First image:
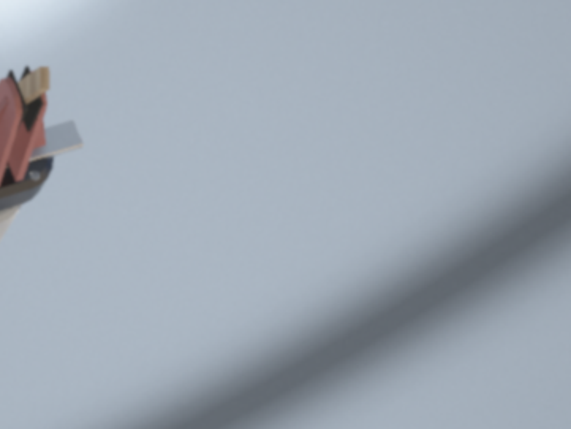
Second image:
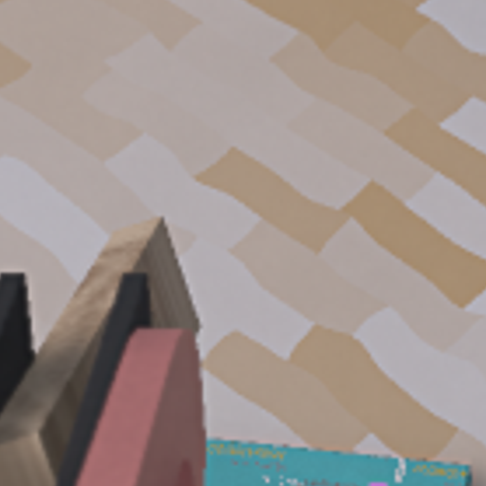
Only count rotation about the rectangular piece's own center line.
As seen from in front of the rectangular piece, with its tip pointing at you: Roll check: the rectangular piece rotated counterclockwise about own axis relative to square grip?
no
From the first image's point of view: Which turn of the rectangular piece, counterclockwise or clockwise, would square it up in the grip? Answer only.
counterclockwise
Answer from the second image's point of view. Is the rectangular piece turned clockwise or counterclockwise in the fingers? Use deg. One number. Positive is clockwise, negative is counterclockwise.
-17.6
